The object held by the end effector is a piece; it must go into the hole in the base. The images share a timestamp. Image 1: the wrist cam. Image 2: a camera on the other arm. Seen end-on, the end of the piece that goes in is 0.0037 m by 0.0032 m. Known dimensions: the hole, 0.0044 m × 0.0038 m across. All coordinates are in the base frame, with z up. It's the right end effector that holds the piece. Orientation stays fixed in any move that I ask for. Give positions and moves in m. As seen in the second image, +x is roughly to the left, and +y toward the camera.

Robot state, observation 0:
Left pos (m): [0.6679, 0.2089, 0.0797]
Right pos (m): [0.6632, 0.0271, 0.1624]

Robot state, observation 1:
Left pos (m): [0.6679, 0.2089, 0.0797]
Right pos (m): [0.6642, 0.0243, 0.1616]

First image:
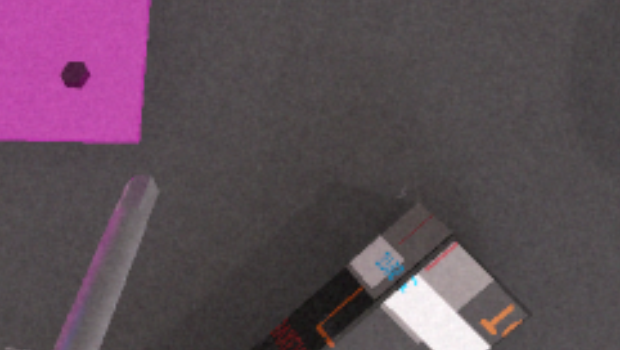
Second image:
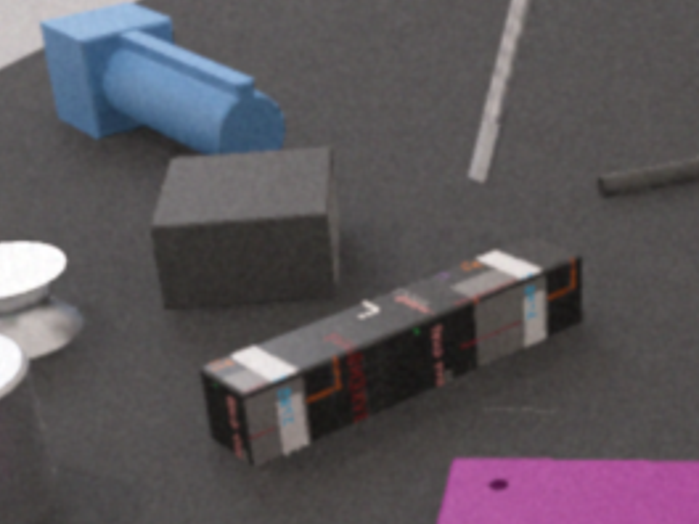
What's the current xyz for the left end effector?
[0.6679, 0.2089, 0.0797]
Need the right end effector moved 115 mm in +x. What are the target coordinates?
[0.7792, 0.0243, 0.1616]
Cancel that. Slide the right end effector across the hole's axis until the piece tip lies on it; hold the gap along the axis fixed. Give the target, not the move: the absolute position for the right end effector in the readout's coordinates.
[0.6637, 0.0248, 0.1616]
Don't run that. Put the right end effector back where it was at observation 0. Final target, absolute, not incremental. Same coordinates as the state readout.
[0.6632, 0.0271, 0.1624]
